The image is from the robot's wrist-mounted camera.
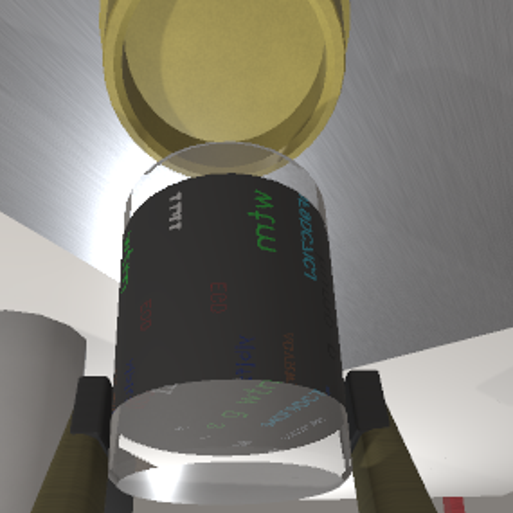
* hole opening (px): (223, 89)
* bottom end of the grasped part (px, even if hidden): (224, 225)
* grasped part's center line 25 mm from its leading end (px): (226, 306)
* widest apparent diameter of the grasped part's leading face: 184 px
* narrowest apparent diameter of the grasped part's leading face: 138 px
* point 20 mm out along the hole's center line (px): (223, 145)
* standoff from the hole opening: 41.4 mm
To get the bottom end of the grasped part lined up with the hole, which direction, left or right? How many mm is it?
0.6 mm left
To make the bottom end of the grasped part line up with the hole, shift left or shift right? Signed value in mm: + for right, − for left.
-0.6
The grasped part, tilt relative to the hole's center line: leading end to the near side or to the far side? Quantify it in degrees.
2° to the far side
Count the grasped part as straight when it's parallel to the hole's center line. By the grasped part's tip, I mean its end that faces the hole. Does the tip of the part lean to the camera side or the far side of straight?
It leans to the far side, by 2°.
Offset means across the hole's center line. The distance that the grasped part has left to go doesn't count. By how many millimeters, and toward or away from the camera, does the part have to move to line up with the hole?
4.8 mm toward the camera.
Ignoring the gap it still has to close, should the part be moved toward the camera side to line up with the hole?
Yes
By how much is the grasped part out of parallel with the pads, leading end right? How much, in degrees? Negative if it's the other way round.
0
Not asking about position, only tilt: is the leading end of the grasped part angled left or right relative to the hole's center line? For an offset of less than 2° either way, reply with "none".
none
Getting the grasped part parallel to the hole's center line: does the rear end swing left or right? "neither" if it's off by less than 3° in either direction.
neither
